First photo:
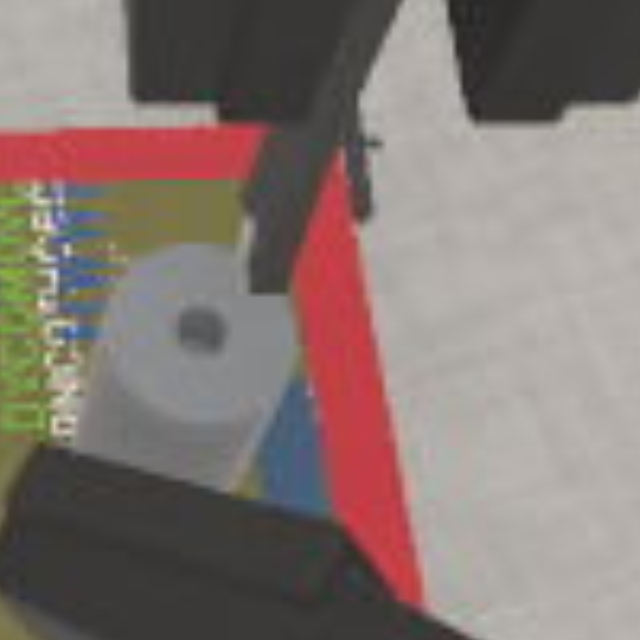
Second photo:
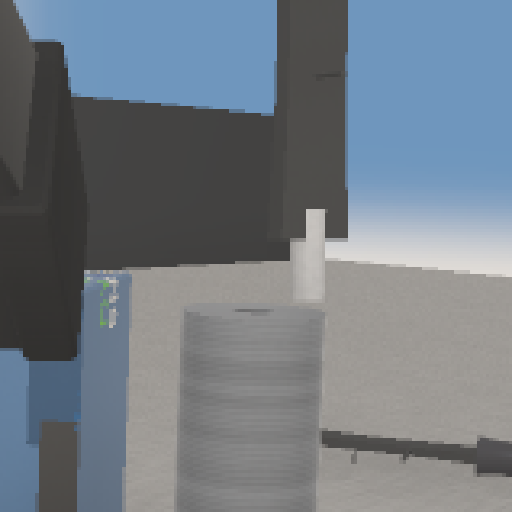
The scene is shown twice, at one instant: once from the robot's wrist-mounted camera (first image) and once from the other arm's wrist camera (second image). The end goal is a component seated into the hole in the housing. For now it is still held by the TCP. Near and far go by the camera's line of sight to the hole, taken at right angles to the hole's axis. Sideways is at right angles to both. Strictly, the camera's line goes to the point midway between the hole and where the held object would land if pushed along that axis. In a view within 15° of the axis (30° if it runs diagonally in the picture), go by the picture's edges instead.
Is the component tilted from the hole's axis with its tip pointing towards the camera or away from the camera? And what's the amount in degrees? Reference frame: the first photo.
1° away
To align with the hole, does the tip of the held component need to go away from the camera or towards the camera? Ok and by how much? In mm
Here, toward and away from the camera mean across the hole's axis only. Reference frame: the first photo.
5 mm towards
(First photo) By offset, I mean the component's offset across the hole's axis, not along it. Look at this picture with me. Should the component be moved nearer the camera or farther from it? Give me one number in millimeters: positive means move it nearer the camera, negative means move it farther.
+5 mm
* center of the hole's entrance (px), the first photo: [201, 331]
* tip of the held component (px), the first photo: [249, 278]
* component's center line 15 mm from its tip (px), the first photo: [282, 189]
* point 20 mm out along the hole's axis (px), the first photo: [246, 210]
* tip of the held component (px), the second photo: [306, 299]
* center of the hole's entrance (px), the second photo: [253, 310]
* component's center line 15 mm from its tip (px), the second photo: [309, 148]
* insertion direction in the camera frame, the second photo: [-0.04, 1.00, 0.07]
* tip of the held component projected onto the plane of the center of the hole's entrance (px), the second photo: [305, 314]
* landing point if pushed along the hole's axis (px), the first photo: [246, 286]
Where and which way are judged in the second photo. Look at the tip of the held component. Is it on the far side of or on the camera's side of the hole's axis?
camera's side
